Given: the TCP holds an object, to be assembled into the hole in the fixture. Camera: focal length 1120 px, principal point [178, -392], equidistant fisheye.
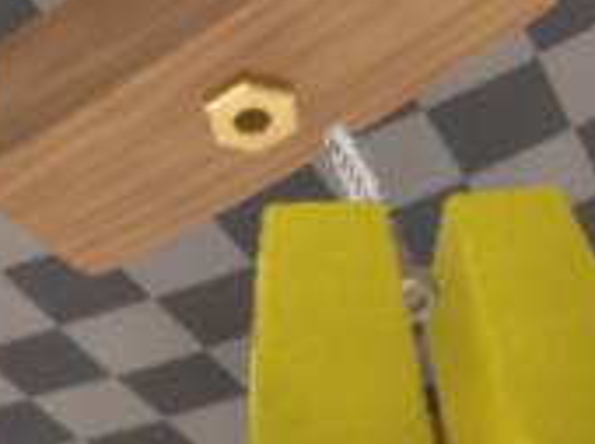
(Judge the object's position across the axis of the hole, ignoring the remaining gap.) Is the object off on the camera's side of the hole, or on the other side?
the other side

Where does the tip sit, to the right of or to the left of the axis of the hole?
Right

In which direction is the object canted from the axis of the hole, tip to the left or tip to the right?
Left

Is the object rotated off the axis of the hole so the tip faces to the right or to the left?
Left

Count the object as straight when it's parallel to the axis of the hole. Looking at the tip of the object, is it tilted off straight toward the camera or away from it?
Away
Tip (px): [339, 136]
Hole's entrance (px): [252, 121]
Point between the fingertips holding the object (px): [404, 263]
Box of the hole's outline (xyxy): [232, 107, 272, 135]
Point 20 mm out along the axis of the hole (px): [270, 279]
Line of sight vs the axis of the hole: 44°
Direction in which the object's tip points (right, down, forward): [-0.07, -0.06, 1.00]
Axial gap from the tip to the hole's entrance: 2.1 mm
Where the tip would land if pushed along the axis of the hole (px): [336, 121]
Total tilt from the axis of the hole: 14°
